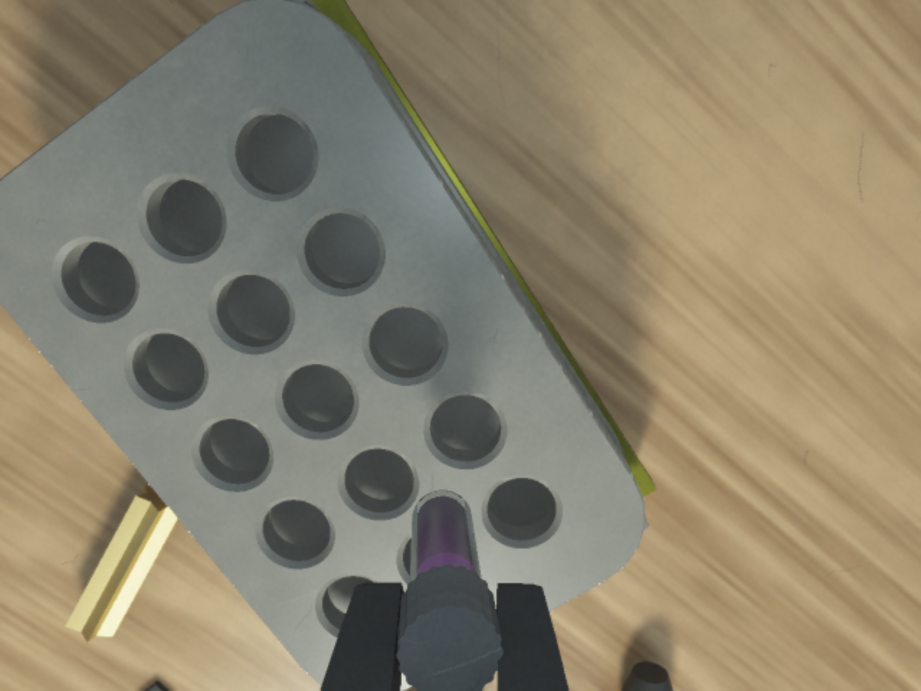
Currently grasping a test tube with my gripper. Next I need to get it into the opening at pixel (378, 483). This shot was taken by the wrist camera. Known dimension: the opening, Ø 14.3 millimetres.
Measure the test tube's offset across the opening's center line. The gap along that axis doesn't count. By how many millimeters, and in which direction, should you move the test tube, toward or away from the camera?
4.7 mm away from the camera
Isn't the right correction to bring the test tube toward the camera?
No
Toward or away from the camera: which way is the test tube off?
Toward the camera
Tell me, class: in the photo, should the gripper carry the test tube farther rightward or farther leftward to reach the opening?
It should carry it farther leftward.
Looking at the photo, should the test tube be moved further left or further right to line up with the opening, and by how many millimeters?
Further left, 13.2 mm
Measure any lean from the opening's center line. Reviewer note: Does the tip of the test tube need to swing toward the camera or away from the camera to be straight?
The tip needs to swing 4.9° toward the camera.
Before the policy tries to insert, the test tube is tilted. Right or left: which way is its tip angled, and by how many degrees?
Left, 3.9 degrees
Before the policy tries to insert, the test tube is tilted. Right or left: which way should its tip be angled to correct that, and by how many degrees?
Right, 3.9 degrees
